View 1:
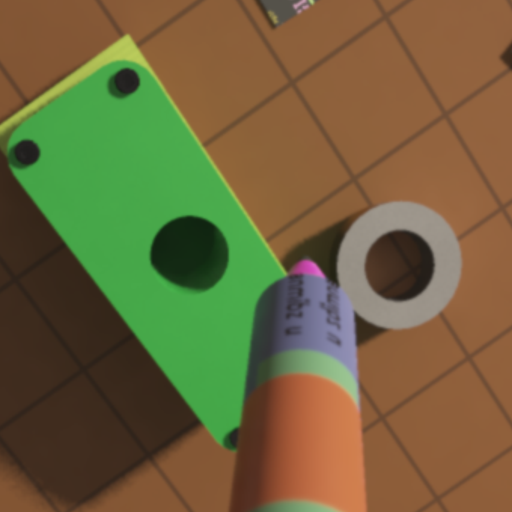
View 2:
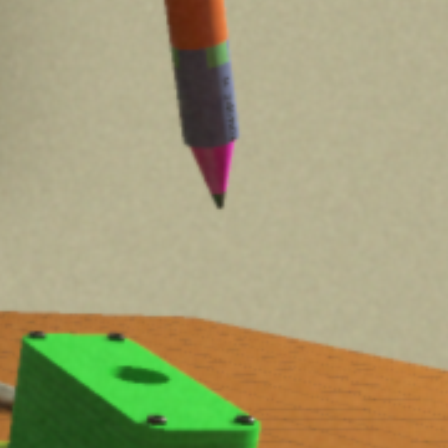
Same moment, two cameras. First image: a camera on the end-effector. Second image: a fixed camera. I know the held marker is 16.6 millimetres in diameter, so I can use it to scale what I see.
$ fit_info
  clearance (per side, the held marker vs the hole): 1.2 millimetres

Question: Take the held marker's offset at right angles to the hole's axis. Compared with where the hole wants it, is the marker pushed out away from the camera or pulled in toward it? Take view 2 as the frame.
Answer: Pushed out
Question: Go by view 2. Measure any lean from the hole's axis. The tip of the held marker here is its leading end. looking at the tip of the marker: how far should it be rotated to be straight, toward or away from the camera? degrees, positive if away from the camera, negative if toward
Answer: -14.4°
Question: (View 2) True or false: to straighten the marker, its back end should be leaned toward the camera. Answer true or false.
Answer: false
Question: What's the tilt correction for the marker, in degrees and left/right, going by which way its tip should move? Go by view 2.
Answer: 14.6° left
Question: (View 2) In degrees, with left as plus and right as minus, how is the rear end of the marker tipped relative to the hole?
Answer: +14.6°
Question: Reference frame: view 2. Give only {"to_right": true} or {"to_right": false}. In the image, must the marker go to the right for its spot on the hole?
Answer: {"to_right": false}
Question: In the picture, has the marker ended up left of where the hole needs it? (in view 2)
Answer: No
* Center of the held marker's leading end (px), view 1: [305, 259]
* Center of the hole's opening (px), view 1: [189, 255]
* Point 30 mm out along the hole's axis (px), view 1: [205, 281]
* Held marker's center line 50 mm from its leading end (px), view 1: [300, 415]
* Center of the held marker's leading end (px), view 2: [220, 208]
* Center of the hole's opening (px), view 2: [138, 375]
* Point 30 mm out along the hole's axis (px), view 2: [152, 276]
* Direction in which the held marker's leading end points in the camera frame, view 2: [0.13, 0.91, 0.39]
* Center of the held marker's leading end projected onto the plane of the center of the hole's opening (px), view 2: [195, 378]
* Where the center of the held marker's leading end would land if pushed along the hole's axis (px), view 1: [256, 220]
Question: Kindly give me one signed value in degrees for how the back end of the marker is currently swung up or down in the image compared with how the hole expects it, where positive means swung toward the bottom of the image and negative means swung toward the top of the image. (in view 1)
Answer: +15.2°
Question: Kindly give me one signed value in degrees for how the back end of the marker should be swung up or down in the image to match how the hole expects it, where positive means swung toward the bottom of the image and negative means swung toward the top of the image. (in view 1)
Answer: -15.2°
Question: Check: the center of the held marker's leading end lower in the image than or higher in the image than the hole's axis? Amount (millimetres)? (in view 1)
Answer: Higher, 7.8 mm
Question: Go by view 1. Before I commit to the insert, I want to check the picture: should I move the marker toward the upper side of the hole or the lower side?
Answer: Move it toward the lower side in the picture.
